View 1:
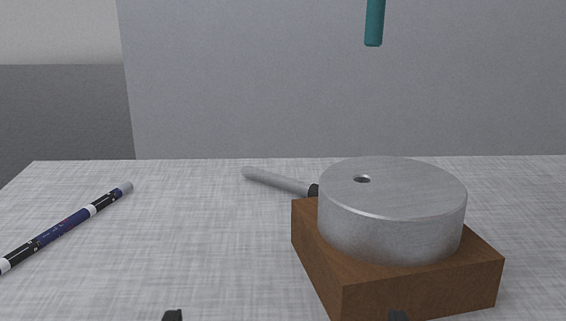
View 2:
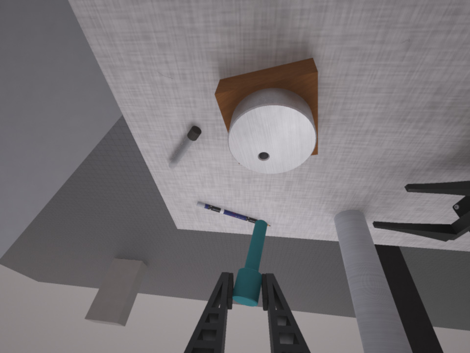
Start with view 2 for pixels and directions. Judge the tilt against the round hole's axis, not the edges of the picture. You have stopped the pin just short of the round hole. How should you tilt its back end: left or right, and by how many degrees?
Right, 9°

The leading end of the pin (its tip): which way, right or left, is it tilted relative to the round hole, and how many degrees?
Right, 9°

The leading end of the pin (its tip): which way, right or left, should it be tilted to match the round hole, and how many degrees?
Left, 9°

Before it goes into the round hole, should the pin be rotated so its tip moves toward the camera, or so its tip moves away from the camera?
It should be rotated so its tip moves toward the camera.

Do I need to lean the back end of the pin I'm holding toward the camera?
No.

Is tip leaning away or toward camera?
away
